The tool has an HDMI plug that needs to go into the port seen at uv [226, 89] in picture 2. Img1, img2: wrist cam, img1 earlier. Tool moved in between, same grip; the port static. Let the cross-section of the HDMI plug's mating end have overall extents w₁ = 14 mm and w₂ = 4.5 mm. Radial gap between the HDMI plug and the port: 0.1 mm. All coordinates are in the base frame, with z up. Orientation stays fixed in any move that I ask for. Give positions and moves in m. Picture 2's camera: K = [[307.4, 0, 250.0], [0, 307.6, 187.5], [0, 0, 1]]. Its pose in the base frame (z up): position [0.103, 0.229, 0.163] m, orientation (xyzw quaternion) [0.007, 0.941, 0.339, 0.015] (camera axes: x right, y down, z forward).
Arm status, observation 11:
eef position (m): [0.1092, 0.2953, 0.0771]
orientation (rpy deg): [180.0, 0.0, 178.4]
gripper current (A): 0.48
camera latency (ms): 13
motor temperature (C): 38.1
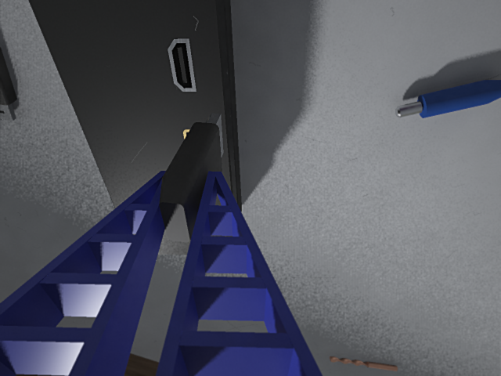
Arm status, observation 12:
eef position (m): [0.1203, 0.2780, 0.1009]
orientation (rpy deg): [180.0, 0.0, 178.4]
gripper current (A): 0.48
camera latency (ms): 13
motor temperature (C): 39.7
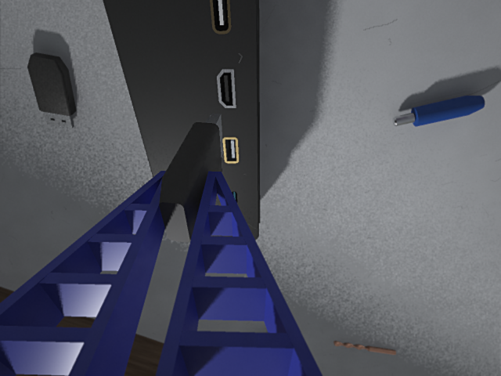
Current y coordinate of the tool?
0.2780

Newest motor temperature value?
39.7 C

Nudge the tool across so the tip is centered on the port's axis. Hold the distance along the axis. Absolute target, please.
[0.1202, 0.2793, 0.1009]
